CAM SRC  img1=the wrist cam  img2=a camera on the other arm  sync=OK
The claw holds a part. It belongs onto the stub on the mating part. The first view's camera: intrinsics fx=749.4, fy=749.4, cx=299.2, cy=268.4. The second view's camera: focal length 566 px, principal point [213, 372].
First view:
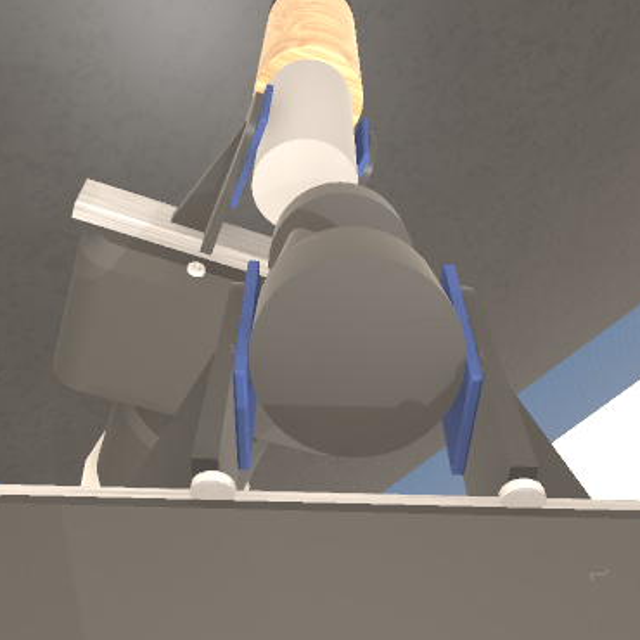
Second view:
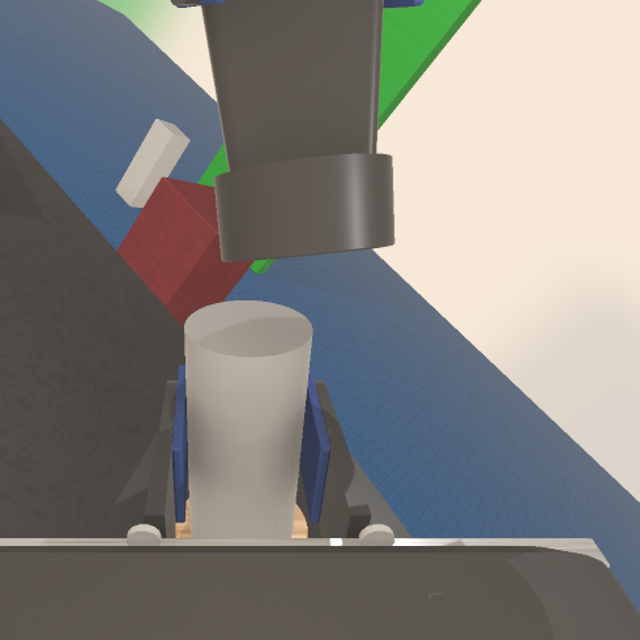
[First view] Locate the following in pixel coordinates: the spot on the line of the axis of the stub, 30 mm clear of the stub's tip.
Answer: [302, 258]
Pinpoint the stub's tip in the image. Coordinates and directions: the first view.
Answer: [305, 188]
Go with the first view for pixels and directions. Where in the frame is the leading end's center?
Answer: [338, 248]
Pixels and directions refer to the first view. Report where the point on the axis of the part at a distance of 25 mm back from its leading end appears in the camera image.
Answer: [344, 280]
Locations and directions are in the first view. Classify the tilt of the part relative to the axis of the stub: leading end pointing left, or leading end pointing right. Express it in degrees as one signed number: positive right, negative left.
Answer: -1.0
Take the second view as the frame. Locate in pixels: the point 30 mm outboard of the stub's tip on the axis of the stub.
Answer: [253, 166]
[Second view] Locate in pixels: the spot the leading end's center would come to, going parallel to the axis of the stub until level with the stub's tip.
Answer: [299, 333]
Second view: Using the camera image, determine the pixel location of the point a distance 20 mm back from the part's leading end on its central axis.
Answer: [298, 132]
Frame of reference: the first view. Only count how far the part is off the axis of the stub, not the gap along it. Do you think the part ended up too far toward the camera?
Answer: No
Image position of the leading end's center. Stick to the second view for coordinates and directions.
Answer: [306, 253]
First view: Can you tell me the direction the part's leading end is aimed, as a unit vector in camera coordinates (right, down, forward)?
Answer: [0.01, -0.27, 0.96]
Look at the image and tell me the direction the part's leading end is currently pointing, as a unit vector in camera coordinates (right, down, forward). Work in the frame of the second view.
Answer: [0.10, 0.97, 0.22]
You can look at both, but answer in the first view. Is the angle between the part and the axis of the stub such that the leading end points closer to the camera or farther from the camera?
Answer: farther
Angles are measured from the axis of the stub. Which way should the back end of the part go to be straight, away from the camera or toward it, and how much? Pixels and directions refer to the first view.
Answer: Away from the camera, 18.8 degrees.
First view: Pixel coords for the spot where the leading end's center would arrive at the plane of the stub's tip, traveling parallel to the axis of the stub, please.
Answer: [337, 212]
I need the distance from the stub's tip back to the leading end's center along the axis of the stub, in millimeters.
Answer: 16.0
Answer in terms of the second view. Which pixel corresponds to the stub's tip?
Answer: [248, 326]
